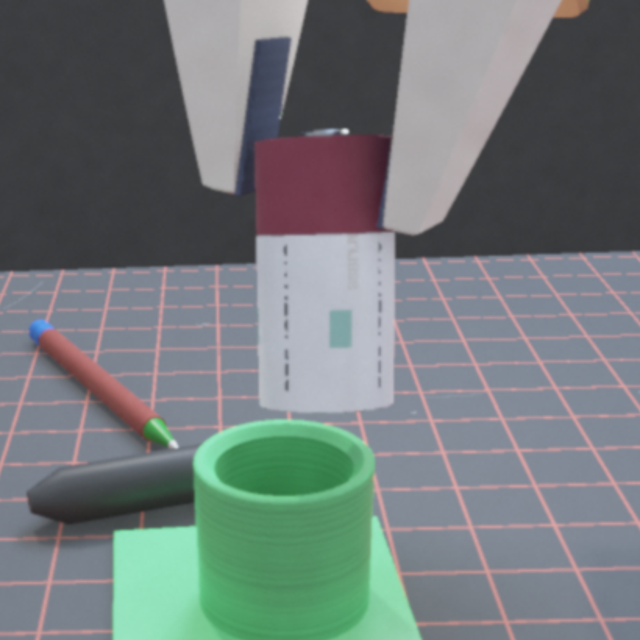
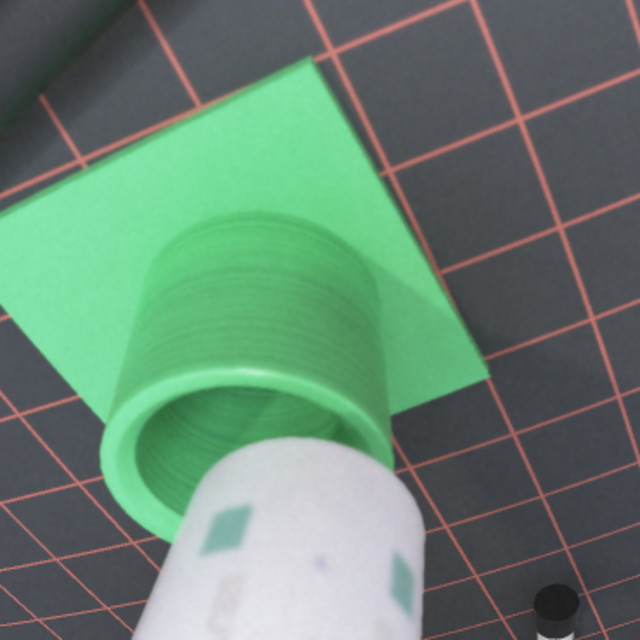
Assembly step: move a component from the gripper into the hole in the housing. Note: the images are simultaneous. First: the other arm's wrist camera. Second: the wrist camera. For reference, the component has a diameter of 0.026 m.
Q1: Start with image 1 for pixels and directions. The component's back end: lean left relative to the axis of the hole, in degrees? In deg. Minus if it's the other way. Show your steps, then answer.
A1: Leading end at (326, 404)
50 mm back along its center line: (324, 138)
If it were straight, that would be at (330, 145)
The difference has a component of 5.0 px left
At about 5.54 px/mm, that's 5.0 / 5.54 = 0.9 mm
Its back end leans asin(0.9 / 50) = 1° that way, so its leading end points right
Final answer: 1

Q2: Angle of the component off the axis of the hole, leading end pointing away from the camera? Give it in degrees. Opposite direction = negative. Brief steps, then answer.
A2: If it were straight, the component would be seen about 65° from end-on
It's seen about 82° from end-on
Its back end leans 82 - 65 = 17° farther from the camera, so its leading end points closer to the camera
Final answer: -17

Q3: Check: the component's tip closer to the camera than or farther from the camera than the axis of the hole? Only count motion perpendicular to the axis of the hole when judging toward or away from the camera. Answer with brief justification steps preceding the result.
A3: Image 1: leading end at (326, 404), hole at (283, 457)
Image 2: leading end at (305, 534), hole at (245, 478)
Let g be the gap along the axis, d the offset away from image 1's camera, and s the offset to the right in image 1
s ≈ 8.3 mm
In image 1 it looks 10.5 mm out along the axis: 0.89 g + 0.46 d - 0.01 s = 10.5
In image 2 it looks 5.7 mm out along the axis: 0.76 g - 0.59 d - 0.29 s = 5.7
Solving: g = 11.4 mm, d = 0.9 mm
Final answer: Farther
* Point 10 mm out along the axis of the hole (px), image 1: (283, 412)
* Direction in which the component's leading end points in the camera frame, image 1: [0.03, 0.98, 0.21]
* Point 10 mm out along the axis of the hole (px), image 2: (240, 542)
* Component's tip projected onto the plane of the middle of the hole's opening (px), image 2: (307, 459)
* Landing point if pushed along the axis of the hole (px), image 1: (325, 456)

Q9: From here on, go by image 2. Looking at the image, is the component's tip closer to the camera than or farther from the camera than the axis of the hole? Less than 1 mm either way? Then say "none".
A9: Closer
